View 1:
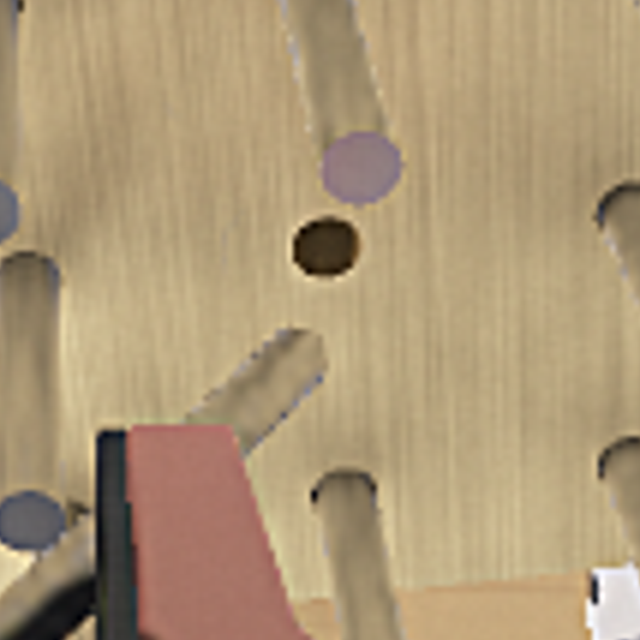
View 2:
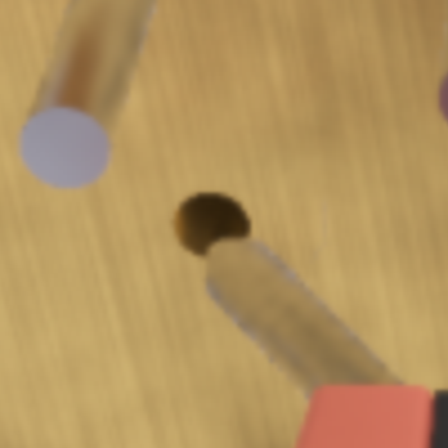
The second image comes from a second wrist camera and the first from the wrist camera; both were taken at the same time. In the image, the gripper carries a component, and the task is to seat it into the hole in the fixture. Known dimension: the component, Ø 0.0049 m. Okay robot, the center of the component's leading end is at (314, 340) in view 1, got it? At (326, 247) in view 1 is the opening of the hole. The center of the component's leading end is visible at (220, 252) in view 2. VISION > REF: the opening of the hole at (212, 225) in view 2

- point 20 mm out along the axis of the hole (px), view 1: (358, 387)
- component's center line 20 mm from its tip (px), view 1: (185, 467)
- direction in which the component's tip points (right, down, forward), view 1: [0.52, -0.44, 0.73]
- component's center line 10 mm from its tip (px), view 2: (289, 323)
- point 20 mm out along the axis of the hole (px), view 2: (177, 384)
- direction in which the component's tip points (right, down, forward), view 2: [-0.52, -0.47, 0.72]
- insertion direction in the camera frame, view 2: [0.00, -0.53, 0.85]
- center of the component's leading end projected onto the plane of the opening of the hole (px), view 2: (233, 187)
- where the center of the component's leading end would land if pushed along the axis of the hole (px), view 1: (302, 281)
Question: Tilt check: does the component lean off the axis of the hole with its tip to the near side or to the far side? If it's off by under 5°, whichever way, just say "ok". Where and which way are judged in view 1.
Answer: far side
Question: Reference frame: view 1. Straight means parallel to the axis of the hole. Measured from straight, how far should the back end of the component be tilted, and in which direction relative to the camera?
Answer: 10°, away from the camera
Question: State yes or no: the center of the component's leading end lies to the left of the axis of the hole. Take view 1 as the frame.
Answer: yes
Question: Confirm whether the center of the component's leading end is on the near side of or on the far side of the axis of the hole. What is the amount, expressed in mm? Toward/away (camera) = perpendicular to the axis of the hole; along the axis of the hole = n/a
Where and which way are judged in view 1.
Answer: 2.4 mm to the far side
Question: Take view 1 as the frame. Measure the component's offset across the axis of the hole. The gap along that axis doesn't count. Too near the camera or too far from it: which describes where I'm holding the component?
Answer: Too far from it.
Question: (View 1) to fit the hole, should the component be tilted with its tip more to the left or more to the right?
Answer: left
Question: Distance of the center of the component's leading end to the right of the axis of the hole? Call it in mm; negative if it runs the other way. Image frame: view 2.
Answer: 0.9
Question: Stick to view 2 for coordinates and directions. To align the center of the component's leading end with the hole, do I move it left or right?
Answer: left
